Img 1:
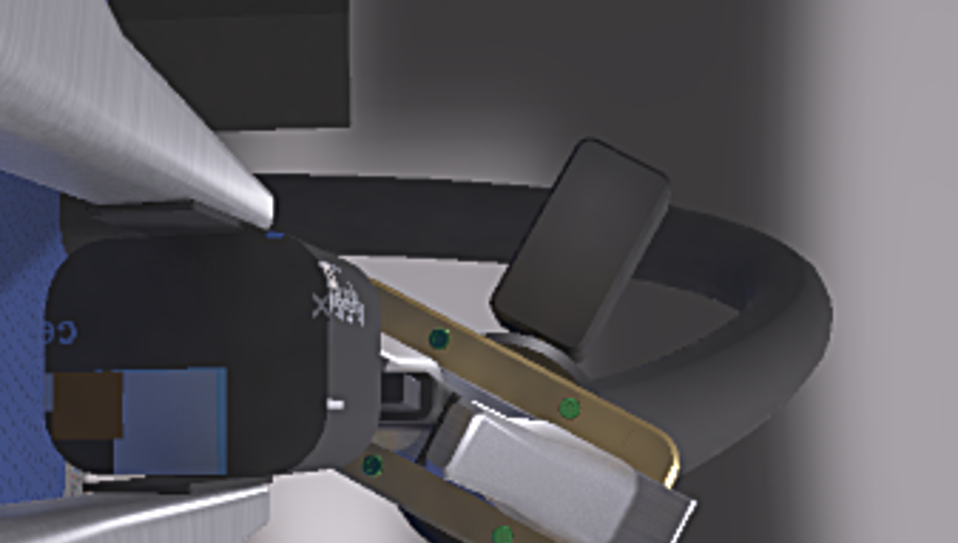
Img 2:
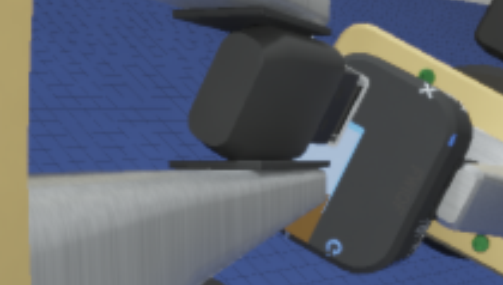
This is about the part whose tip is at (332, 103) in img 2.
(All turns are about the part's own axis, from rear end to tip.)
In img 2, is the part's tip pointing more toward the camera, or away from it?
Away
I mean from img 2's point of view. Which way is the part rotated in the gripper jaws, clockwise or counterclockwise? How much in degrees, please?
Clockwise, 28°
